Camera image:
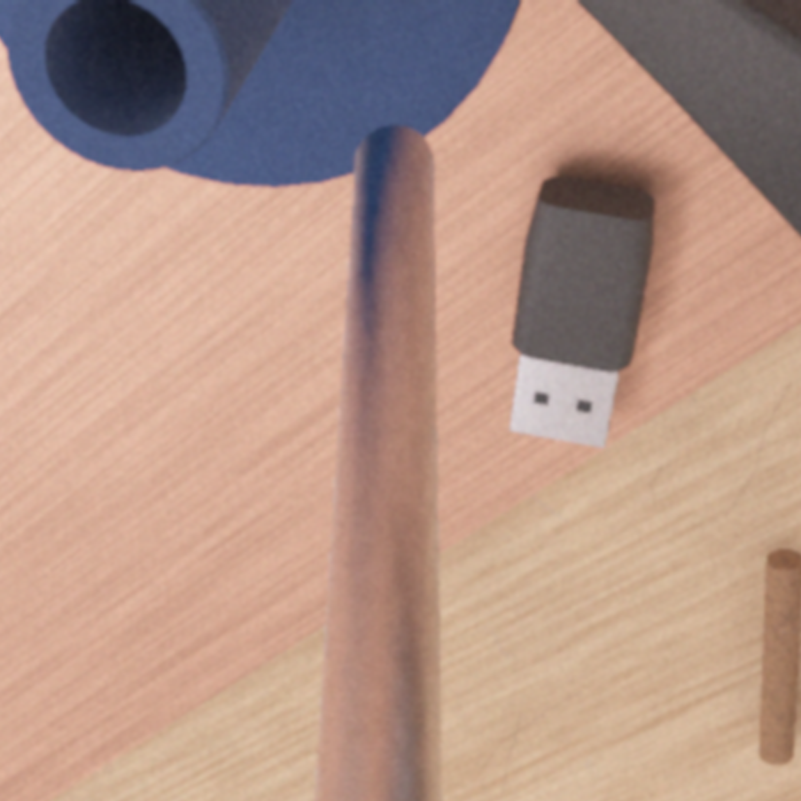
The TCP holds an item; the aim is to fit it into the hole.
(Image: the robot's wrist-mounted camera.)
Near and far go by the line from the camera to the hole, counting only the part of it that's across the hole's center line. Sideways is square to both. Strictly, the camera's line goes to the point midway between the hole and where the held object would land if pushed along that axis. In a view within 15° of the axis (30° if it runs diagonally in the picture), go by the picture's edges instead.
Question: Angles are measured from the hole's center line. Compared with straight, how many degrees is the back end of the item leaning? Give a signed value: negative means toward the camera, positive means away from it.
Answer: -10°
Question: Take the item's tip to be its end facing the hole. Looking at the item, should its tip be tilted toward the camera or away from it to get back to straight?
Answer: toward
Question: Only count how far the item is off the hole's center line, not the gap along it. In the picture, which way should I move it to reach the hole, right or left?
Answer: left
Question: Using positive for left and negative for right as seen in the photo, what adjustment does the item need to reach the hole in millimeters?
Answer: +23 mm
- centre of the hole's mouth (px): (115,67)
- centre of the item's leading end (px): (394,163)
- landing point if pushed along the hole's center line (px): (398,154)
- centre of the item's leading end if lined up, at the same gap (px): (109,75)
